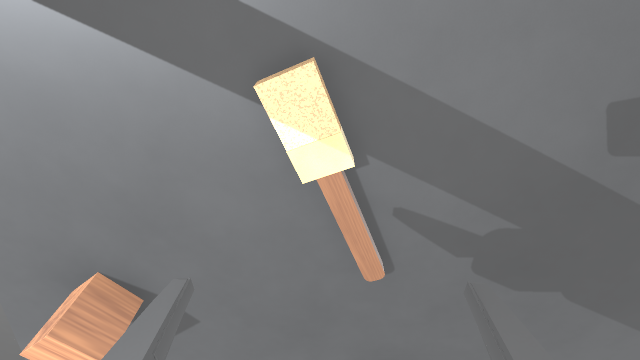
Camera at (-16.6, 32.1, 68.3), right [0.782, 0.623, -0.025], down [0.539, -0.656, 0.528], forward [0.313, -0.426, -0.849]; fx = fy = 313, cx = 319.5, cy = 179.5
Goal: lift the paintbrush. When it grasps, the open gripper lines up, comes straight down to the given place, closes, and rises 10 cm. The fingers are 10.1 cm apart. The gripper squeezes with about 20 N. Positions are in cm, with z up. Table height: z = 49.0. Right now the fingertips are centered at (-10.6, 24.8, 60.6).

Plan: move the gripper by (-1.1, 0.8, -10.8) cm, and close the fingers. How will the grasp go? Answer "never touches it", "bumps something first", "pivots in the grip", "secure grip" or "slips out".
secure grip

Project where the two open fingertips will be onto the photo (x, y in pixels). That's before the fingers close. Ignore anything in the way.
(245, 134) and (402, 134)

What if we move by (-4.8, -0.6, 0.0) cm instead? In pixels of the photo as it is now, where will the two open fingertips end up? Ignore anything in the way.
(55, 230) and (357, 233)

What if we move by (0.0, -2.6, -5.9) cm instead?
(210, 222) and (388, 224)

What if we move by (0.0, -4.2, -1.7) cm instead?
(167, 298) and (379, 301)

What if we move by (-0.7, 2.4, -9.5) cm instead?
(259, 127) and (431, 127)

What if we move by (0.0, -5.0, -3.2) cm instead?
(172, 283) and (363, 286)

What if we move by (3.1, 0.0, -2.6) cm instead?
(272, 267) and (486, 270)
